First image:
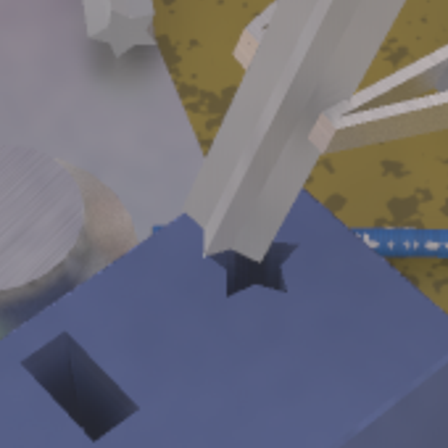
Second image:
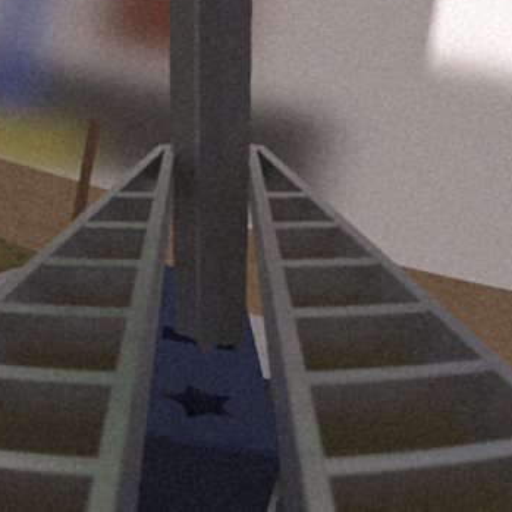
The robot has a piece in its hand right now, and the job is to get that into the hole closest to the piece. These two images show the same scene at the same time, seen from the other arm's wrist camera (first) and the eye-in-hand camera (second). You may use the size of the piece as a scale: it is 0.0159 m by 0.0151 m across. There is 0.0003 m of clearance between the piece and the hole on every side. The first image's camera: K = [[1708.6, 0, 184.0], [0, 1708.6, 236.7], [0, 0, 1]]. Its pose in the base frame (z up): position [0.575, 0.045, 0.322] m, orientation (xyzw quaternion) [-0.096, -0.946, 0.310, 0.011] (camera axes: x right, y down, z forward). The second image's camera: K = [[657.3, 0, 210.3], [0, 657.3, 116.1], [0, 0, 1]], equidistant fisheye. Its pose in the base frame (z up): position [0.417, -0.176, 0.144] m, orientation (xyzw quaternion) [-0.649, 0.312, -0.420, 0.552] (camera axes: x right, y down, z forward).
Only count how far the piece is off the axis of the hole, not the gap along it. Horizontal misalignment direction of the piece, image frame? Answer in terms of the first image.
left
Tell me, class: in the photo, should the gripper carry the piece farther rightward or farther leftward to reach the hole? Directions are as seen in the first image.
It should carry it farther rightward.
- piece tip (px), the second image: (213, 332)
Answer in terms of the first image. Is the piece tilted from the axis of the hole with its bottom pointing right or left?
left
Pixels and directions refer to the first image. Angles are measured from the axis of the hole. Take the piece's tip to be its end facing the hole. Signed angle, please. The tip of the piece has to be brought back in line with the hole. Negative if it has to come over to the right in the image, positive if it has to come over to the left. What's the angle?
-18°
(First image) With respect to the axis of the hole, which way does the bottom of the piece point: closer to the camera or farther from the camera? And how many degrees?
0 degrees
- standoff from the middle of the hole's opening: 15 mm
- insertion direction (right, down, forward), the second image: [-0.20, 0.98, 0.04]
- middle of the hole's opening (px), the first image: (252, 260)
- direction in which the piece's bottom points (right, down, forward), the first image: [-0.27, 0.56, 0.78]
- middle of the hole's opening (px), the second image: (200, 402)
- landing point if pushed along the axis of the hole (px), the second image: (200, 391)
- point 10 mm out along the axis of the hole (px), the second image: (209, 362)
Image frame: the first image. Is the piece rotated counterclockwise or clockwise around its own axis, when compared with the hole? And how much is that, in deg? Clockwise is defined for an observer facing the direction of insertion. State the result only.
0 degrees
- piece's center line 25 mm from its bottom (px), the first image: (275, 134)
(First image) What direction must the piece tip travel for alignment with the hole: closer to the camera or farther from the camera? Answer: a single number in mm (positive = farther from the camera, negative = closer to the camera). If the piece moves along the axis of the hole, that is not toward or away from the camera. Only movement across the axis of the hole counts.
3
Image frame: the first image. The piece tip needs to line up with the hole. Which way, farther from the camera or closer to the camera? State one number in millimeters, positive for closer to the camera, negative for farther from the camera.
-3
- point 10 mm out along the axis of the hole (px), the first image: (252, 227)
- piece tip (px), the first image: (228, 226)
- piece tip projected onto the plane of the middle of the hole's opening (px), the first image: (230, 277)
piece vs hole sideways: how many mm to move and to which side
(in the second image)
1 mm, right
